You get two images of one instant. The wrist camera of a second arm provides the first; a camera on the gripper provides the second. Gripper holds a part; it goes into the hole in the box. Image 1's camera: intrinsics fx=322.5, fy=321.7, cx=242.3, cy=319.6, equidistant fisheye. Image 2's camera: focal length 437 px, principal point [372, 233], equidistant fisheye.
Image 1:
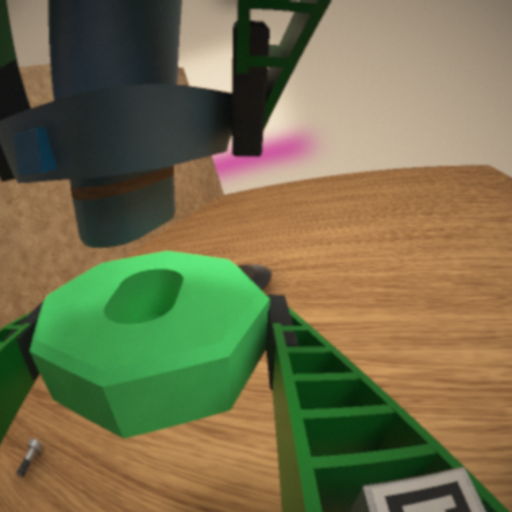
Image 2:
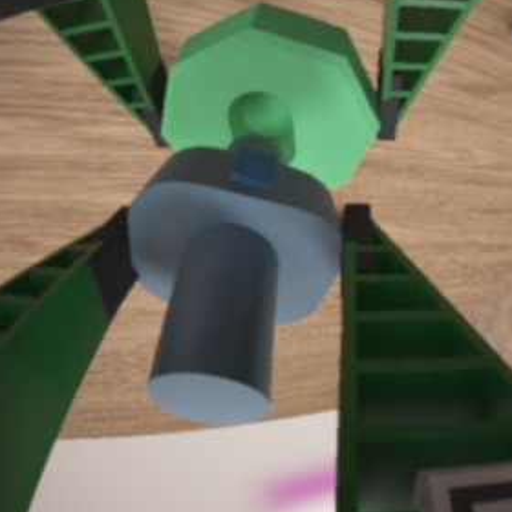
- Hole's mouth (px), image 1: [145, 292]
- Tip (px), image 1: [130, 226]
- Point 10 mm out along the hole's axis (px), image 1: [140, 260]
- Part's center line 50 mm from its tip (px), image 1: [119, 28]
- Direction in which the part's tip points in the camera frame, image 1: [-0.02, 0.81, 0.58]
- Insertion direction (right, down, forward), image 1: [0.00, 0.84, 0.54]
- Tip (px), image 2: [250, 173]
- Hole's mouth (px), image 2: [262, 134]
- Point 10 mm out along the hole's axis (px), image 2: [258, 156]
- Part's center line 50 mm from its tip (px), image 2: [216, 341]
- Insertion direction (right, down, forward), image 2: [-0.04, -0.81, 0.59]
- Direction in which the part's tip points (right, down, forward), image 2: [-0.02, -0.78, 0.63]
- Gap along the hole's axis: 21.2 mm
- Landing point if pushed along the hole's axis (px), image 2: [260, 123]
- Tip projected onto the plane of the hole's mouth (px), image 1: [141, 299]
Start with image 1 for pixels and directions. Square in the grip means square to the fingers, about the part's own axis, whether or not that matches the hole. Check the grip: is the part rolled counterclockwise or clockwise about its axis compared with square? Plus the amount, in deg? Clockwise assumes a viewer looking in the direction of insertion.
Clockwise, 21°
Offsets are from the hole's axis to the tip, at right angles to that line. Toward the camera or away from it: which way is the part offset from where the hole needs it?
Toward
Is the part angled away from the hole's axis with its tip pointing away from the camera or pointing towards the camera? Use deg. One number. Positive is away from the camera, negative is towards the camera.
3
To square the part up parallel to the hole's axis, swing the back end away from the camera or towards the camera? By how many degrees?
Away, 3°
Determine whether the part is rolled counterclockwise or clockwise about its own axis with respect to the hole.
Clockwise
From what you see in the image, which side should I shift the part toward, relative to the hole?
The right
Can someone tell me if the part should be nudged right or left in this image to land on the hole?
It should be nudged right.
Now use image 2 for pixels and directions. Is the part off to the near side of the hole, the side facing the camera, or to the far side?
near
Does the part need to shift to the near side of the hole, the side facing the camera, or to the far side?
far
